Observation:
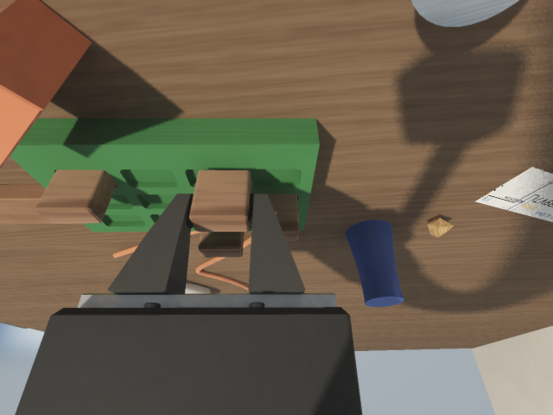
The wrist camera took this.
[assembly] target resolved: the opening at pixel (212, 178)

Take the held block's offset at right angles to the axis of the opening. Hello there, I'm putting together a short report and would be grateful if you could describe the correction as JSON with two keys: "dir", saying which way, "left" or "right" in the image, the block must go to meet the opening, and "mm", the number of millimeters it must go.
{"dir": "left", "mm": 6.0}
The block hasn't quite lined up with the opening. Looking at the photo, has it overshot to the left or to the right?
It has overshot to the right.
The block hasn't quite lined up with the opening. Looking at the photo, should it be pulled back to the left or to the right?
It should be pulled back to the left.
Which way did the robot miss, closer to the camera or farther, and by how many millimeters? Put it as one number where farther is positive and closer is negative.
-6.5 mm
